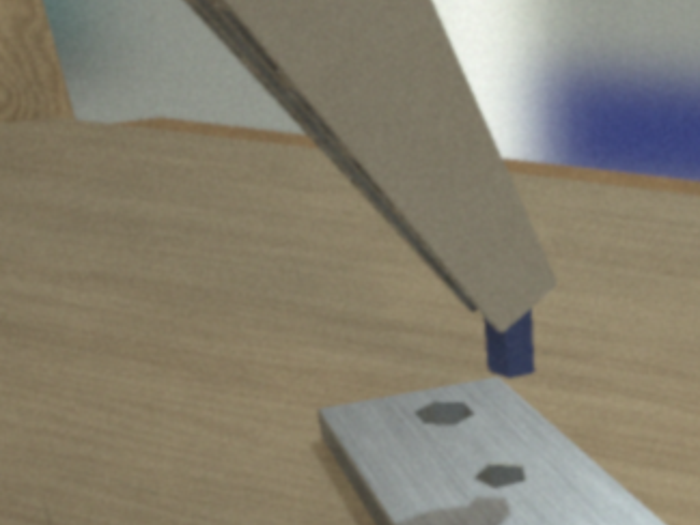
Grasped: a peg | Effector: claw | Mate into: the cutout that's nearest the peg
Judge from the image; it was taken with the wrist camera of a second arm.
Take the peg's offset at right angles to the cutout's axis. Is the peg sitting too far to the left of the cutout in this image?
No
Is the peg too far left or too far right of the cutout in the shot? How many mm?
Right, 3.2 mm
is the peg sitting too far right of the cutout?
yes
